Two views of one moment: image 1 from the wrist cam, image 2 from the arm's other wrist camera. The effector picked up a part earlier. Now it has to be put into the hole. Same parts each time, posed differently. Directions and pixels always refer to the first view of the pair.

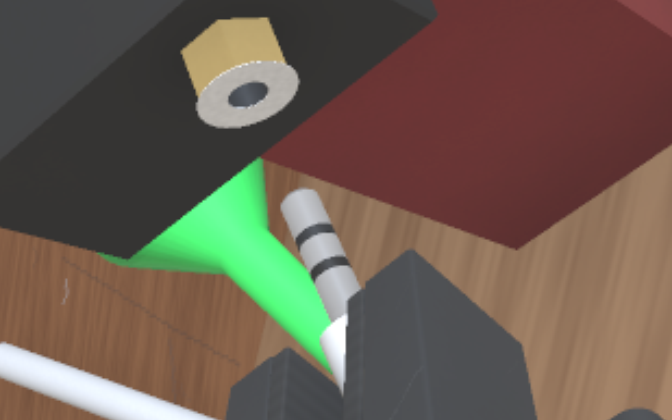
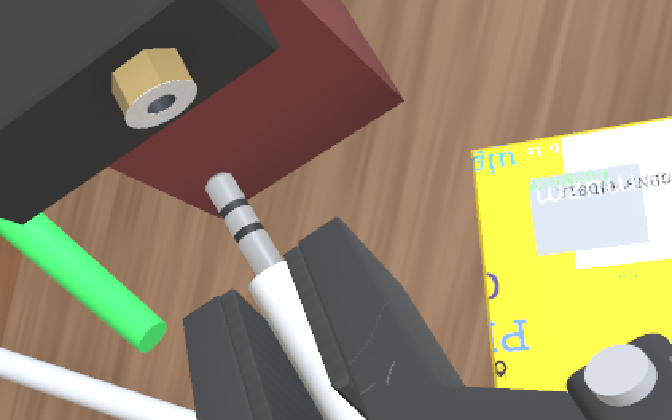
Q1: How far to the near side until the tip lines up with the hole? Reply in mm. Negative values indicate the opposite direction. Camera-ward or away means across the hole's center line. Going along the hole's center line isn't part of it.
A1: -3.6

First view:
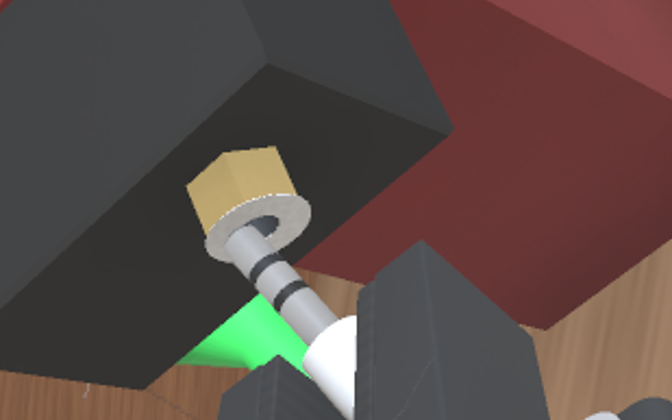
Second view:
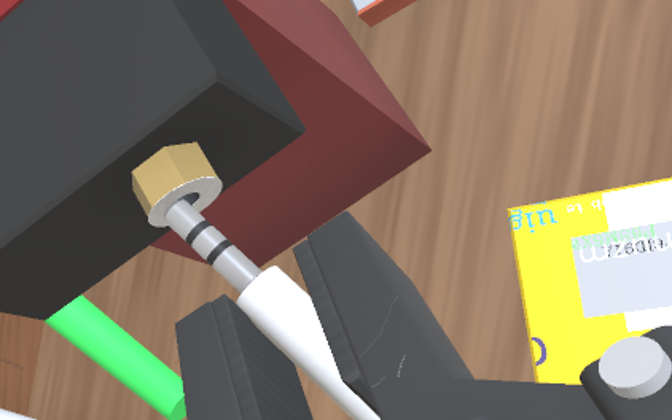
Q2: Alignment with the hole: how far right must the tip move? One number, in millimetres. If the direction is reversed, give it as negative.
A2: 2.0
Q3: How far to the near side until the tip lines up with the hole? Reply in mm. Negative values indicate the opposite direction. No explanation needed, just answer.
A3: -1.0
